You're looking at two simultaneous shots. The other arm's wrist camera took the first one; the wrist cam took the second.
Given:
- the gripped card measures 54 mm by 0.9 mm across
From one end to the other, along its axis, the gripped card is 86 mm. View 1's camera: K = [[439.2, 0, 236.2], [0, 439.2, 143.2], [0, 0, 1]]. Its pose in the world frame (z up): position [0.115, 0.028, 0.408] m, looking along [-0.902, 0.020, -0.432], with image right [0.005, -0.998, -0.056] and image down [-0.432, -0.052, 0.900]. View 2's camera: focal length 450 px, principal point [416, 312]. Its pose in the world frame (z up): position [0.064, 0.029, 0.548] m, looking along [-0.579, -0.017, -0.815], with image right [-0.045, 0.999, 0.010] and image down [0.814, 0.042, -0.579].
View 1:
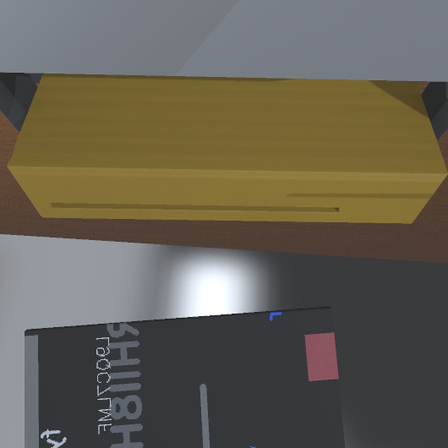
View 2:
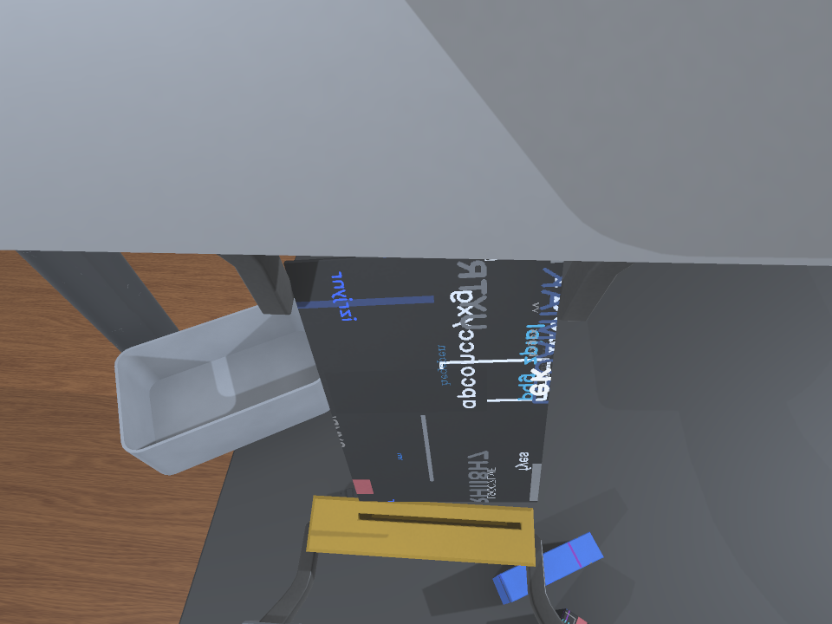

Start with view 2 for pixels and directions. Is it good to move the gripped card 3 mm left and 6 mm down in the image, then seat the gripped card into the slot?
Not yet. Tilt the gripped card's back end 3° right and 30° down in the image, pivoting on its tip. Then make that move, and slide it straight in.

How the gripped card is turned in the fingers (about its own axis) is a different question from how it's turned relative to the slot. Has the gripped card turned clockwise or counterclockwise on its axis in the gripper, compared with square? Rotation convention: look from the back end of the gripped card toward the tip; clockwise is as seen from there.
clockwise
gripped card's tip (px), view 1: [179, 318]
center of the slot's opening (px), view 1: [196, 208]
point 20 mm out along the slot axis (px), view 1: [189, 316]
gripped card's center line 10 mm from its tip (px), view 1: [182, 378]
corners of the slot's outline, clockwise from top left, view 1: [52, 203], [339, 208], [336, 213], [55, 208]
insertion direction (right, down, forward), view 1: [0.01, -0.79, 0.61]
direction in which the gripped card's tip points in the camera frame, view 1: [-0.07, -0.99, 0.14]
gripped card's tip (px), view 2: [446, 500]
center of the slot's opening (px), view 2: [438, 521]
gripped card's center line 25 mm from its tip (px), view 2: [440, 450]
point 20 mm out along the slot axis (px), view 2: [438, 523]
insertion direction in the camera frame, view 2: [0.05, 0.40, 0.92]
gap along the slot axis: 19 mm
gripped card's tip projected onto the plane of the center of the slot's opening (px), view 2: [445, 501]
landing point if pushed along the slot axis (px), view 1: [187, 223]
